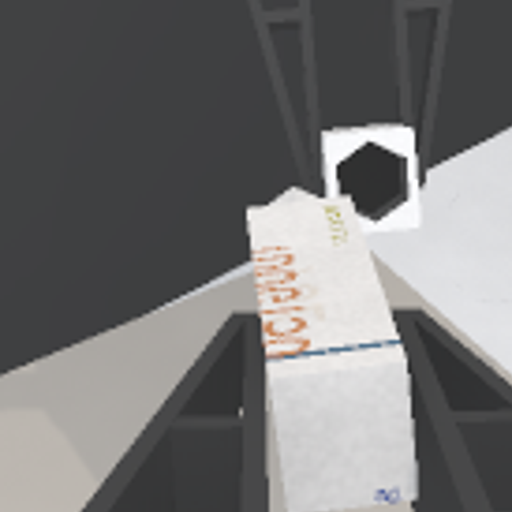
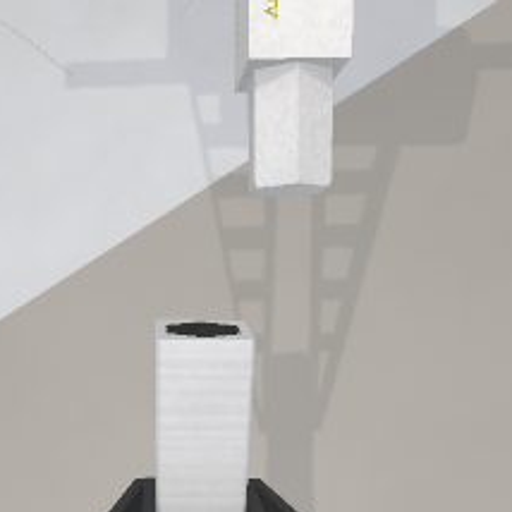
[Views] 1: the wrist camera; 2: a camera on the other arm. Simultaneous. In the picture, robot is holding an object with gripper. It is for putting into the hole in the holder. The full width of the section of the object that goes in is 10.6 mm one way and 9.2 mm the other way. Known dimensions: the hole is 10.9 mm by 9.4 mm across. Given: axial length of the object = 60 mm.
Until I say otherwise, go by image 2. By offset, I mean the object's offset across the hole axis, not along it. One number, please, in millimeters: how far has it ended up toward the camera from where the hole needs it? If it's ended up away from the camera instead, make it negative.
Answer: -4.9 mm
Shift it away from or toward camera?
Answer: Toward
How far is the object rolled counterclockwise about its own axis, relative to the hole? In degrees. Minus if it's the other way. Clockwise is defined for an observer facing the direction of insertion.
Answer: +1.2
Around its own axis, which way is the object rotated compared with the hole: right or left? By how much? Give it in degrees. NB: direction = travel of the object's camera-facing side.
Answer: Right, 1.2°
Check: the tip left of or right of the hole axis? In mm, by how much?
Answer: Right, 9.9 mm
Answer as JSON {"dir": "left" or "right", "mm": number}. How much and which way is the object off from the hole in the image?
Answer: {"dir": "right", "mm": 9.9}
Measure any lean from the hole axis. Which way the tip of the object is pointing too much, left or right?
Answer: It points too much to the right.
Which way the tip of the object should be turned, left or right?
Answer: It should be turned to the left.
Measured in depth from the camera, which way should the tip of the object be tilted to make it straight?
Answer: Away from the camera
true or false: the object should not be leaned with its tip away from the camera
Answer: false
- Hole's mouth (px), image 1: [372, 181]
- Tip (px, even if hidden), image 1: [297, 228]
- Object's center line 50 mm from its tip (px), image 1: [334, 389]
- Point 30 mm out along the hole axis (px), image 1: [389, 197]
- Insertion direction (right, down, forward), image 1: [0.00, -0.23, 0.97]
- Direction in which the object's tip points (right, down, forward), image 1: [-0.06, -0.40, 0.91]
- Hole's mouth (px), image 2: [202, 329]
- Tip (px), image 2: [289, 190]
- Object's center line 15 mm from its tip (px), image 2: [289, 51]
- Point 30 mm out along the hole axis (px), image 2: [210, 51]
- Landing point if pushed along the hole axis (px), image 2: [279, 324]
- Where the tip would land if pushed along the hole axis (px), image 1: [297, 217]
